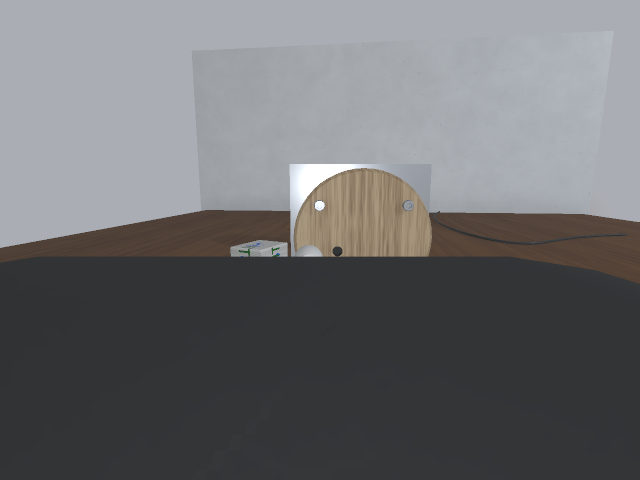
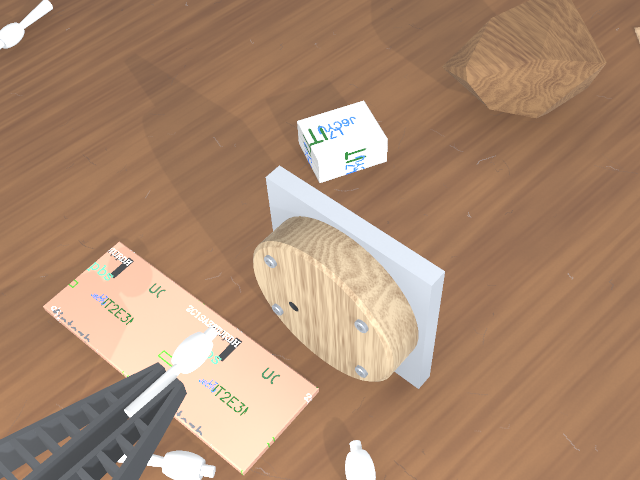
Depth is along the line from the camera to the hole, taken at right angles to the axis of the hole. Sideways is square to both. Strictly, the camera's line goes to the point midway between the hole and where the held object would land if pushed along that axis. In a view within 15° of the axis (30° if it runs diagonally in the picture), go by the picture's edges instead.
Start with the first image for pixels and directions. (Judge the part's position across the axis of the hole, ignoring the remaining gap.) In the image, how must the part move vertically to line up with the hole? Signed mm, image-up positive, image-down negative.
-5 mm

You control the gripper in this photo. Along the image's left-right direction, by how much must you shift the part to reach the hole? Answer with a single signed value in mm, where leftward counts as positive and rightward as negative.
-14 mm
